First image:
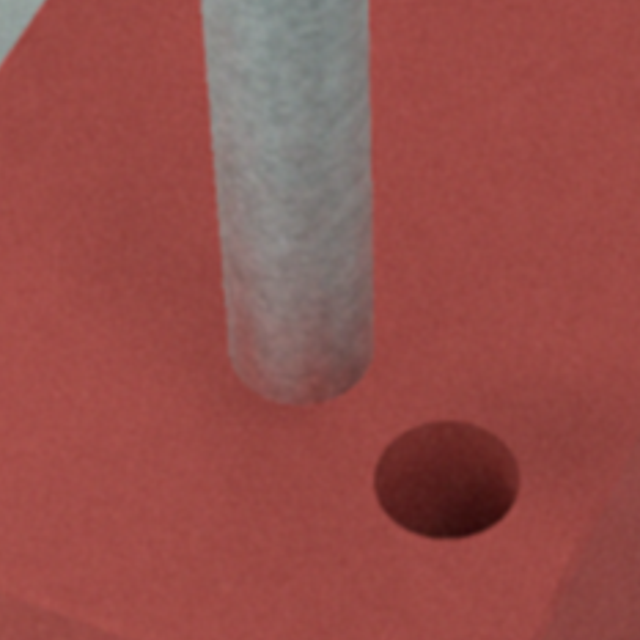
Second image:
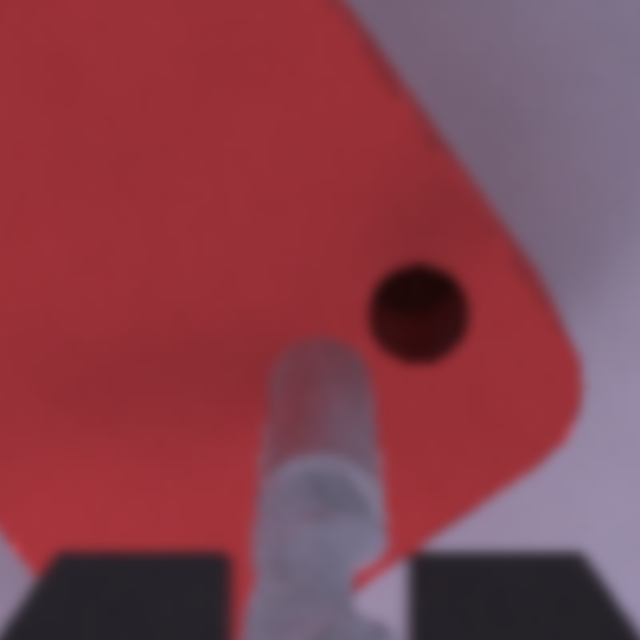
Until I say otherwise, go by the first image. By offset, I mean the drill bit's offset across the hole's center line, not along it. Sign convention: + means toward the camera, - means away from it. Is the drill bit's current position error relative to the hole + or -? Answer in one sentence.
The error is -.

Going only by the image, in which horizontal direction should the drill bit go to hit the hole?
Rightward

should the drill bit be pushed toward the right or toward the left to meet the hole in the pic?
toward the right

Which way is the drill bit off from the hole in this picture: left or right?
left
